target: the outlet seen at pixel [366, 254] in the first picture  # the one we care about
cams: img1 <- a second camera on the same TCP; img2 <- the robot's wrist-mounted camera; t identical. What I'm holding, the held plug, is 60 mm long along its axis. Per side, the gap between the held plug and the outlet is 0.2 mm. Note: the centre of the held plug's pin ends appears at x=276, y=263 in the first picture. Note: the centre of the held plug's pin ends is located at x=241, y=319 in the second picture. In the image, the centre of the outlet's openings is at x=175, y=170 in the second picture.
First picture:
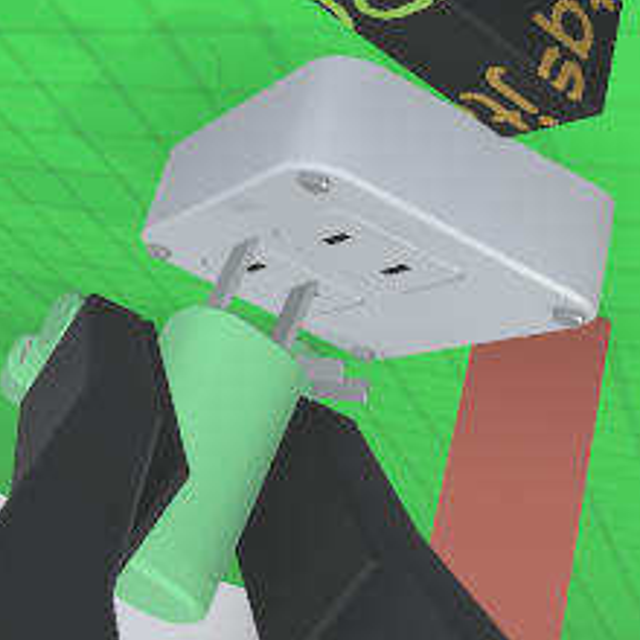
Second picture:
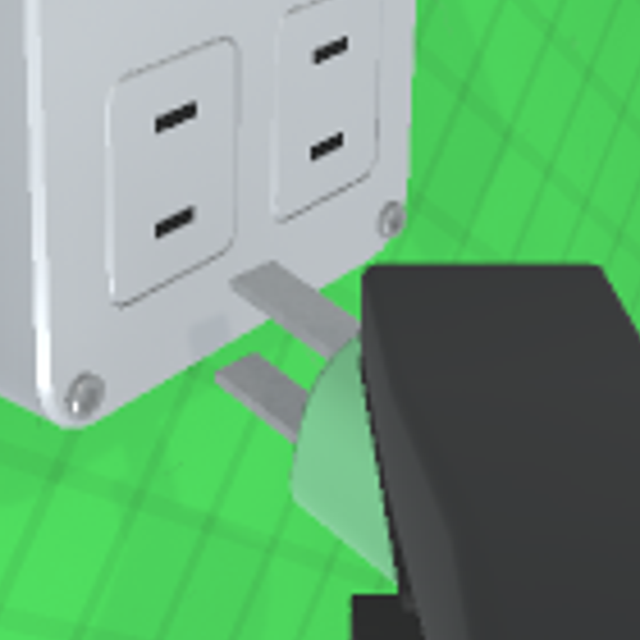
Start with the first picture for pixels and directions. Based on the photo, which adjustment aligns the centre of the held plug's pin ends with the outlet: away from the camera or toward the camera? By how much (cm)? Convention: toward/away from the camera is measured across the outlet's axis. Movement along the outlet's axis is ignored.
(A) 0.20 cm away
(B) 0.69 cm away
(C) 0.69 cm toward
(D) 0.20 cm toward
B
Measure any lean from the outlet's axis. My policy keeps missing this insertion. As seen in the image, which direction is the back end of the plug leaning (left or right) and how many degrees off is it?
Left, 6.7 degrees
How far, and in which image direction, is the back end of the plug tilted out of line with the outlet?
6.7° to the left
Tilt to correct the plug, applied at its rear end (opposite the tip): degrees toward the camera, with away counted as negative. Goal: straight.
-10.2°
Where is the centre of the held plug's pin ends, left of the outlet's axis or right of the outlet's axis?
left
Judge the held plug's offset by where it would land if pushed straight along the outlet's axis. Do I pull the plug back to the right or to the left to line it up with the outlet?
right
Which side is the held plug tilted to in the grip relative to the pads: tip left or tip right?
right
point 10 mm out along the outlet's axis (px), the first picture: x=352, y=305
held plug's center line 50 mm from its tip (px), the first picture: x=155, y=522
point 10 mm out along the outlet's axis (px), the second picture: x=245, y=195
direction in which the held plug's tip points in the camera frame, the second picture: [-0.67, -0.42, 0.61]
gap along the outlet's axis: 0.92 cm
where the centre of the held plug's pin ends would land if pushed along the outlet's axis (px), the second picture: x=179, y=293
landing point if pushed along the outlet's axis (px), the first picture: x=290, y=216
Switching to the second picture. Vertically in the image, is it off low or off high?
Low
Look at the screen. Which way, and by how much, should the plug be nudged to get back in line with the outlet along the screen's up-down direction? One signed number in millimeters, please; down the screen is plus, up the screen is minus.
-12.8 mm
